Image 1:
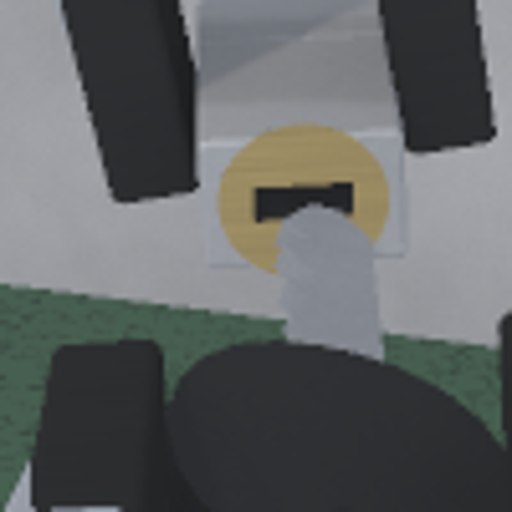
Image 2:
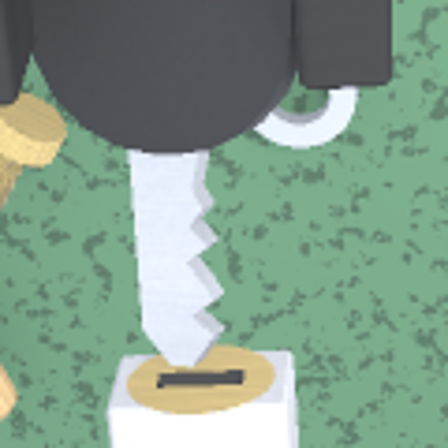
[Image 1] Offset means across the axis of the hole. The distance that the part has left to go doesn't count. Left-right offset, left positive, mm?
-1.1 mm
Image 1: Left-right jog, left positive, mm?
1.1 mm
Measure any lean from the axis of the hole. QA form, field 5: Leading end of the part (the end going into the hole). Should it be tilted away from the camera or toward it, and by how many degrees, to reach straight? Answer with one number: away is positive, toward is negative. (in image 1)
9°
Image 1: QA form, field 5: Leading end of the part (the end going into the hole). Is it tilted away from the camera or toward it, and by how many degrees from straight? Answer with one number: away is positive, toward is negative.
-9°
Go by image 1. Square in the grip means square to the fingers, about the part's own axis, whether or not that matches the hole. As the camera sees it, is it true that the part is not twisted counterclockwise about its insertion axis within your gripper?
Yes
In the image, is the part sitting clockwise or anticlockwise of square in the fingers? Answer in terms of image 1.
clockwise
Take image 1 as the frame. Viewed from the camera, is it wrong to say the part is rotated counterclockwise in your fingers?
Yes
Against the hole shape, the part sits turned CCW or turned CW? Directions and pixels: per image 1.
CW
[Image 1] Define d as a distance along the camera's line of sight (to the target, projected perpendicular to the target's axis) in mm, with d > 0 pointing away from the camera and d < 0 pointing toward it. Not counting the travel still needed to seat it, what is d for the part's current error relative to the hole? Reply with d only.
1.0
